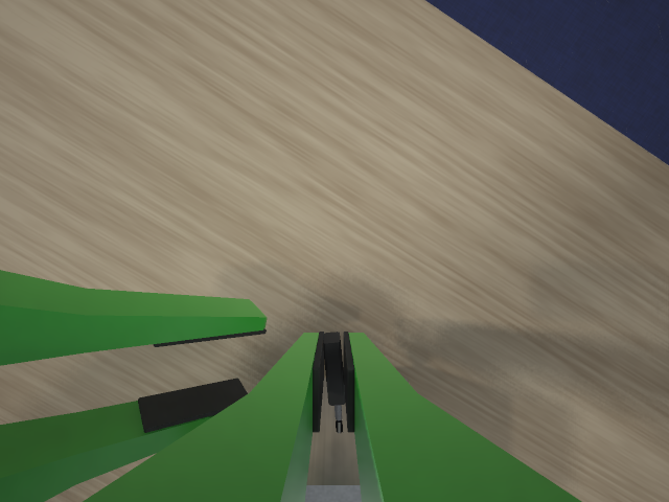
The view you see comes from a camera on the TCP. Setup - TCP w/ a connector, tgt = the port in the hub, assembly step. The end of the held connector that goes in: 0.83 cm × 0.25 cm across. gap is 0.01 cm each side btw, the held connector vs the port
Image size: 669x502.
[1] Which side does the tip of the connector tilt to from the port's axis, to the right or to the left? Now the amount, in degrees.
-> right, 5.0 degrees
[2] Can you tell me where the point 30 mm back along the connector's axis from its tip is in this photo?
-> [331, 338]
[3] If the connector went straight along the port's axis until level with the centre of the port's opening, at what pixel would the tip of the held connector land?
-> [338, 431]
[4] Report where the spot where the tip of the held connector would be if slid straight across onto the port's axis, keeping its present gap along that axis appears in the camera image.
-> [339, 409]
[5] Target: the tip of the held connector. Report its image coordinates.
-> [338, 414]
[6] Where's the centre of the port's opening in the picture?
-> [339, 426]
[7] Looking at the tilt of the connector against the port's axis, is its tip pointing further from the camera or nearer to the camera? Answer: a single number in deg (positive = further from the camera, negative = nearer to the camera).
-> -0.5
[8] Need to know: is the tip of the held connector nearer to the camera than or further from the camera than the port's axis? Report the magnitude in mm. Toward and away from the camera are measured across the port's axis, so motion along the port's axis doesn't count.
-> nearer, 3.5 mm
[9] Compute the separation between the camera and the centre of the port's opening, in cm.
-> 14.7 cm
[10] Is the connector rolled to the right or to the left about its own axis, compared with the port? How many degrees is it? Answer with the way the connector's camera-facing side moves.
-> left, 0.3 degrees
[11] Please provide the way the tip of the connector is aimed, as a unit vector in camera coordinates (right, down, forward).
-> [0.09, 0.99, 0.09]
